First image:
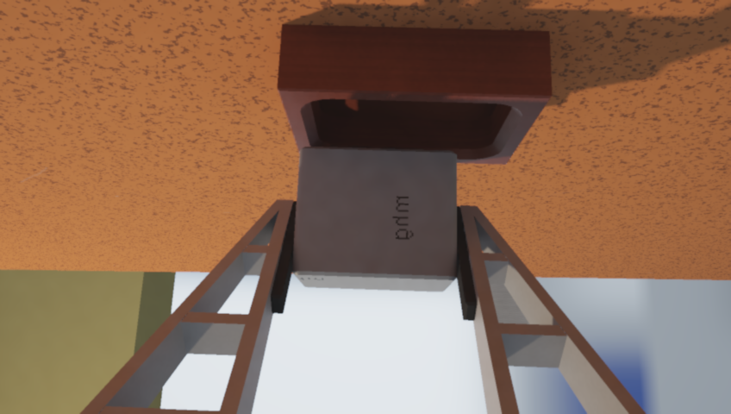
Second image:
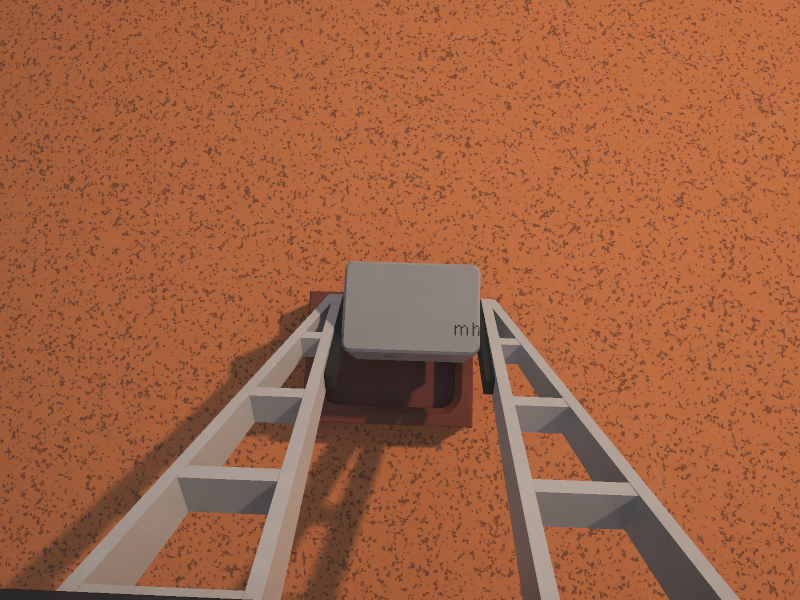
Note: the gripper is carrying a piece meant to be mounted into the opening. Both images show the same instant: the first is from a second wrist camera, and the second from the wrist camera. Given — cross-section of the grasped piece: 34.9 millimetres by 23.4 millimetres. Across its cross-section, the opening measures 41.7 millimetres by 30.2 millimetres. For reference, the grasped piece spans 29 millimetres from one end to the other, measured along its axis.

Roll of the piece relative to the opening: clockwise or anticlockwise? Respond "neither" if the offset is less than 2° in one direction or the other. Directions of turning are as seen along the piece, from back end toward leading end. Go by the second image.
neither
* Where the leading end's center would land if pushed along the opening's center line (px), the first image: x=378, y=148
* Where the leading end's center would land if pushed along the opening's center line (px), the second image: x=410, y=324
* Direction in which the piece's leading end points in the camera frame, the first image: [0.04, -0.97, 0.25]
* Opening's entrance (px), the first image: x=407, y=132
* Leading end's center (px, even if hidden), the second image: x=410, y=322
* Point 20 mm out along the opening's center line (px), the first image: x=406, y=220

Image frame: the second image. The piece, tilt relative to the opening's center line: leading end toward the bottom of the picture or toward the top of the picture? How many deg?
0°
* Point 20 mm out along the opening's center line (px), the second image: x=386, y=351
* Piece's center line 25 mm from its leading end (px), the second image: x=411, y=309
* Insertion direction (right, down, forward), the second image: [0.02, 0.18, 0.98]
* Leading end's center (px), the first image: x=377, y=164
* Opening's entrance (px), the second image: x=389, y=357

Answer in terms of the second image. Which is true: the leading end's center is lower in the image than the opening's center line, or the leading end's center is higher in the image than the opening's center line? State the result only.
Higher
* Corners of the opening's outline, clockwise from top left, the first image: x=307, y=102, x=517, y=108, x=489, y=157, x=319, y=152
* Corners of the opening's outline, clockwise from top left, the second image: x=325, y=307, x=456, y=312, x=455, y=409, x=319, y=404
